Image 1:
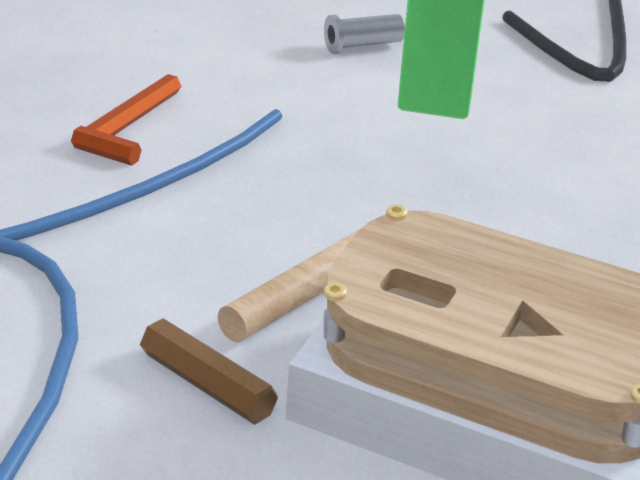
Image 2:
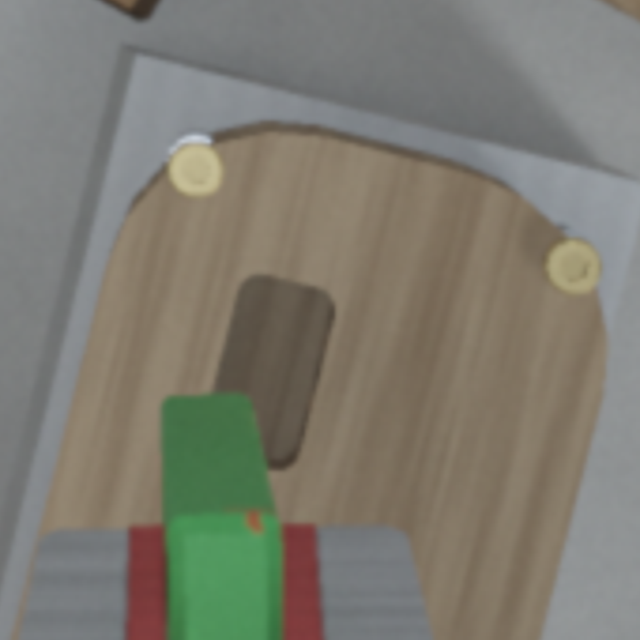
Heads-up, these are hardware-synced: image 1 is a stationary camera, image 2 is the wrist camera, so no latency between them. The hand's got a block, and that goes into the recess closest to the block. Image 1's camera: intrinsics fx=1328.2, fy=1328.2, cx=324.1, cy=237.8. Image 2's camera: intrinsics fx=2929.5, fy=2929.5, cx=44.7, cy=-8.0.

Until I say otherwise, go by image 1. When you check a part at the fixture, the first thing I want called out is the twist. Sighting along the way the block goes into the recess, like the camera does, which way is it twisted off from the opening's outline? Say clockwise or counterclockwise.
counterclockwise
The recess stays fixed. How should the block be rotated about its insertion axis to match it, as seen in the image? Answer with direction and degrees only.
clockwise 15 degrees
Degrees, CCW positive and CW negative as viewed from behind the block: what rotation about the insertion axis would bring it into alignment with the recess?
-15°
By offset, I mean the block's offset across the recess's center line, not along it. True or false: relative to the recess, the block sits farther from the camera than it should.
False
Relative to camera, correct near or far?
Far
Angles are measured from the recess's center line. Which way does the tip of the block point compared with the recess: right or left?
Left
